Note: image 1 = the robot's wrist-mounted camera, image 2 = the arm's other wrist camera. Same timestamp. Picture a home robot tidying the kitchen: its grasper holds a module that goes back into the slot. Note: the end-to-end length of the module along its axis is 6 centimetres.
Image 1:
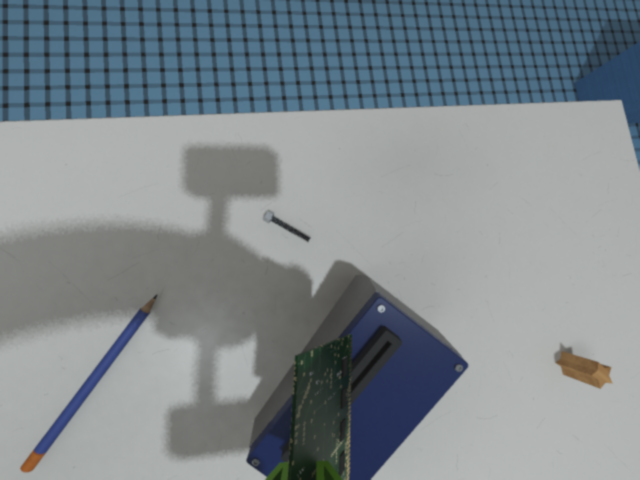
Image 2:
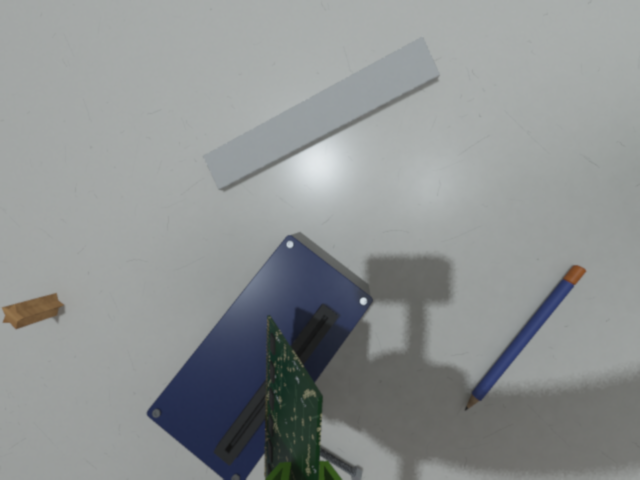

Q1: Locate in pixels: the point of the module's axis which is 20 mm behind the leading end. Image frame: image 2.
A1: (278, 428)
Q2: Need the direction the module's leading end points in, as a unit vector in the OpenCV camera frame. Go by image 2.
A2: [-0.45, -0.15, 0.88]
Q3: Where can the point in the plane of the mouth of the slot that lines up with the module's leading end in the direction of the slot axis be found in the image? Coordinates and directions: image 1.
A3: (346, 400)
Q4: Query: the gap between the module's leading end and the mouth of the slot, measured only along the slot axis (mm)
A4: 19
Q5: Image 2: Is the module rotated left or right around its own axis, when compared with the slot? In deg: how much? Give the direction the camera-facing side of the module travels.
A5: 39° left
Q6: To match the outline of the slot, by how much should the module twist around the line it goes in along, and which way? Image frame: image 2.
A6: Clockwise, 39°.
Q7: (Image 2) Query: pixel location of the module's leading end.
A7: (266, 398)
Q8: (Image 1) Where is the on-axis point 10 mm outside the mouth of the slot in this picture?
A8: (340, 414)
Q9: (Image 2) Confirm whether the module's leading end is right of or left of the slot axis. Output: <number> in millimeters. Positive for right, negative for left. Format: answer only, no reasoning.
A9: -3
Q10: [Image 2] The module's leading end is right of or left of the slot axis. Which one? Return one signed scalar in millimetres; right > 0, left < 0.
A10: -3
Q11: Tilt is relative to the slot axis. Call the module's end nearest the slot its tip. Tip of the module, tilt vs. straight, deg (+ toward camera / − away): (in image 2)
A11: 9°
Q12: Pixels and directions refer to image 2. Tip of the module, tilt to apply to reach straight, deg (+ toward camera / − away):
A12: -9°
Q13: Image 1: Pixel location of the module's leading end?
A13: (348, 426)
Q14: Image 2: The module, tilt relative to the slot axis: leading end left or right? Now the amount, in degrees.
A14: 28° left
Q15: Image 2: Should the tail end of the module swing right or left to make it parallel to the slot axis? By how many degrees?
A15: 28° left
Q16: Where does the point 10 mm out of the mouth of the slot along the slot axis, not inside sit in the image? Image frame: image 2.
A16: (276, 388)
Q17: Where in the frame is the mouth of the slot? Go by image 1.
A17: (340, 402)
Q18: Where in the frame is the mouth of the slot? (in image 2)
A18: (278, 381)
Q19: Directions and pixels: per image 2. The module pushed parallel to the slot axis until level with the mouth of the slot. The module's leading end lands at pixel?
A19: (272, 383)
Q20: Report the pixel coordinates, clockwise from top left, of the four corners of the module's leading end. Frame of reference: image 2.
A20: (266, 319), (269, 319), (267, 470), (264, 471)
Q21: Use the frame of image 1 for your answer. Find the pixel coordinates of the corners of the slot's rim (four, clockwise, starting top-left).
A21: (386, 342), (390, 345), (295, 459), (291, 456)
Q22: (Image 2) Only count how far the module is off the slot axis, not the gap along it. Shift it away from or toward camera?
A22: Toward
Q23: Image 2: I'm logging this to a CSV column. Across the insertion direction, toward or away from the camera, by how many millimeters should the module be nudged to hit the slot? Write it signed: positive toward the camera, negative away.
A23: 2
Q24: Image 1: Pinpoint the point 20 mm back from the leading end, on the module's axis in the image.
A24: (334, 445)
